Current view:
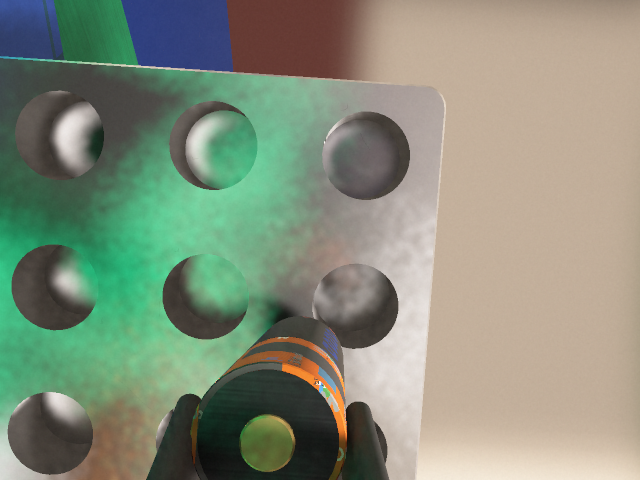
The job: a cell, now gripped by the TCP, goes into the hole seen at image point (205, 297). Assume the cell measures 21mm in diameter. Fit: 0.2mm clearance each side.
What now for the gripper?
Swing the cell's tail end 2° right and 7° down in the image, pivoting on its tip. Shift the cell 23.4 mm left and 14.3 mm up in the image. Then slide it straight in.
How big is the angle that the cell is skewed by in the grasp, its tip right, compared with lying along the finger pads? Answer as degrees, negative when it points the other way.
5
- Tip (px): (299, 359)
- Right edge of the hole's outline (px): (248, 296)
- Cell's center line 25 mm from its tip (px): (292, 378)
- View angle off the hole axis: 14°
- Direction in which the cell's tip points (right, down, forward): [0.03, 0.03, 1.00]
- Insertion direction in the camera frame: [-0.01, -0.08, 1.00]
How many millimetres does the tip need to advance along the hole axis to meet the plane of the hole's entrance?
Unclear from nearly end-on: about 0 to 9 mm. A side view would settle it.
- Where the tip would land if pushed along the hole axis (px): (300, 353)
